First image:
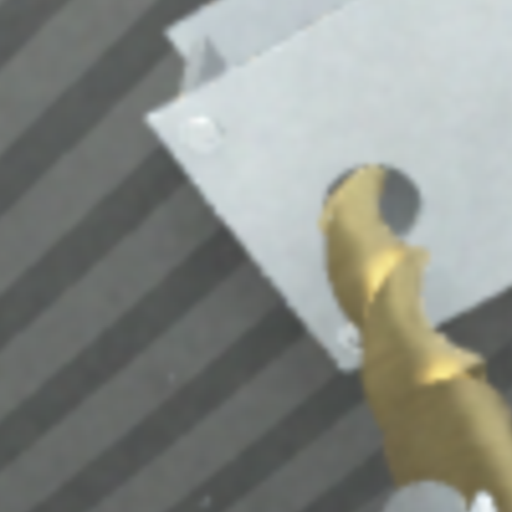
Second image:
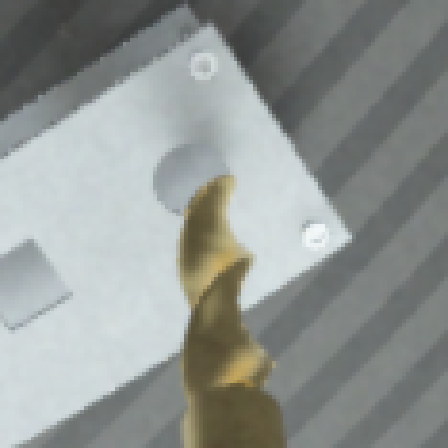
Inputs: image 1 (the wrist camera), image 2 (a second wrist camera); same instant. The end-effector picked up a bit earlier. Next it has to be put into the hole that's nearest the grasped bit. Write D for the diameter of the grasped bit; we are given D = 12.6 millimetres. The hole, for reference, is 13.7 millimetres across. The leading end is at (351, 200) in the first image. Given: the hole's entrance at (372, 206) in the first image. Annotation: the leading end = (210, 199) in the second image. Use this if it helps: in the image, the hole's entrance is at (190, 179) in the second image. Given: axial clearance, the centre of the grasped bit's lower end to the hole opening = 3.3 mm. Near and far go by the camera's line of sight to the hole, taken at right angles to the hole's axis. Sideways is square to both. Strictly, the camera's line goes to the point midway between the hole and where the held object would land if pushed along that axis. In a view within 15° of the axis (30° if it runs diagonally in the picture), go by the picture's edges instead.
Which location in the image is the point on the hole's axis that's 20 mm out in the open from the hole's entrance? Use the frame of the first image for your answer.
(377, 282)
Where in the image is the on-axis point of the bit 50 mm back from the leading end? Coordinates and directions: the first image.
(414, 353)
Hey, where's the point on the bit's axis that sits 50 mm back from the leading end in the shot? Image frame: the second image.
(225, 346)
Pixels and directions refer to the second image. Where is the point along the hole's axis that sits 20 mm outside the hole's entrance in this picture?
(208, 210)
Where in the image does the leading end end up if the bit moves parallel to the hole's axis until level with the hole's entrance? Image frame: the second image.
(207, 194)
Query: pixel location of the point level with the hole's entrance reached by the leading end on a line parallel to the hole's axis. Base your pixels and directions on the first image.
(351, 189)
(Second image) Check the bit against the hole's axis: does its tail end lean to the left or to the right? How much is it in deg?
left, 10°
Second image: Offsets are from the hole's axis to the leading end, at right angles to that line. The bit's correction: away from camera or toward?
Toward the camera.
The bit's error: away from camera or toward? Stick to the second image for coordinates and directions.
Away from the camera.
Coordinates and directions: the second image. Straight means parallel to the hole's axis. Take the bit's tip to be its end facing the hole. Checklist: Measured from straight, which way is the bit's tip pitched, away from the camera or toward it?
The tip is pitched 5° toward the camera.
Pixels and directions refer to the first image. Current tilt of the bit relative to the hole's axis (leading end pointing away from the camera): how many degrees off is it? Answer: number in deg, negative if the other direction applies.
9
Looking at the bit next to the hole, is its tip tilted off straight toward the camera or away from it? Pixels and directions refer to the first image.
Its tip is tilted off away from the camera.
